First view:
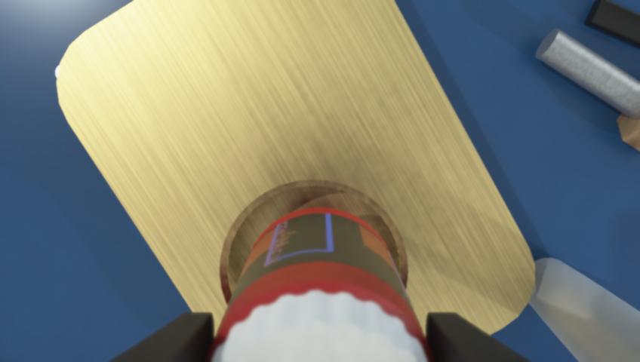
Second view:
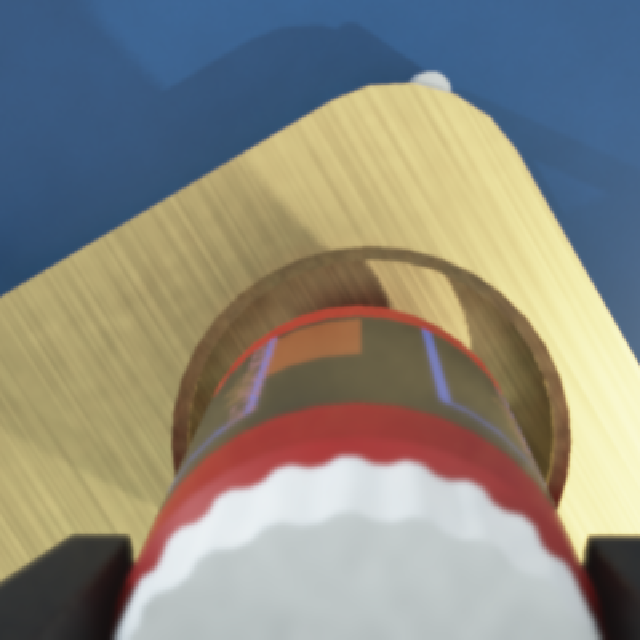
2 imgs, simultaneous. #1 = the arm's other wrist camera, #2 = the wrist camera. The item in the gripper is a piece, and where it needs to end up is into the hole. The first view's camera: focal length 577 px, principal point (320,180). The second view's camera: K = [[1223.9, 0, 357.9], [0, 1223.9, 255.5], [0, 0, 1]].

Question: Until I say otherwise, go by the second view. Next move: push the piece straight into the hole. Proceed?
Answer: Yes. It's lined up and straight, so guide it straight in.

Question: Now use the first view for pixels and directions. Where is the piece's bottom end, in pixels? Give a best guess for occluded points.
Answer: (319,278)

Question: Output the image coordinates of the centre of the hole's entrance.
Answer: (313,272)

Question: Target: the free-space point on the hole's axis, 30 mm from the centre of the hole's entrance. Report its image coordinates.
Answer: (312,314)

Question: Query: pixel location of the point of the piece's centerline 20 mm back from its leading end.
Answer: (319,306)

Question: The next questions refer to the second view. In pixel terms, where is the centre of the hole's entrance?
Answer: (371,444)

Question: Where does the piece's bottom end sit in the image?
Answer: (358,458)

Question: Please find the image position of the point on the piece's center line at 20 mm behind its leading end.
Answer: (358,511)

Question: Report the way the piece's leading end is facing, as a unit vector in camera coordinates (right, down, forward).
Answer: [0.00, -0.14, 0.99]

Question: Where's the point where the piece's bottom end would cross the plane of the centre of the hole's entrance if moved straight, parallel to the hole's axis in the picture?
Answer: (358,445)

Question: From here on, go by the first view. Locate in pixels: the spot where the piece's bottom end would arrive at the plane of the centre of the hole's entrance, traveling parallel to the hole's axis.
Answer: (319,272)
